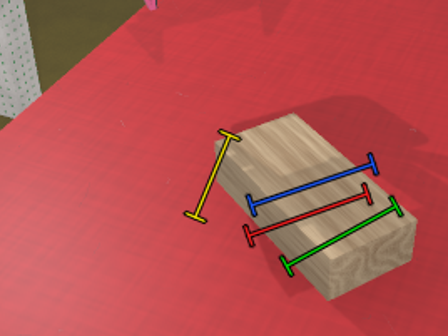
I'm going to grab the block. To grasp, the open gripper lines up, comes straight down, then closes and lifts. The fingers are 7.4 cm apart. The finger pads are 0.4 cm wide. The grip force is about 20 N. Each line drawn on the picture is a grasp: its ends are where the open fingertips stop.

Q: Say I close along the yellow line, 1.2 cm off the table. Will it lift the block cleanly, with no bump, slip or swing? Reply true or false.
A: false
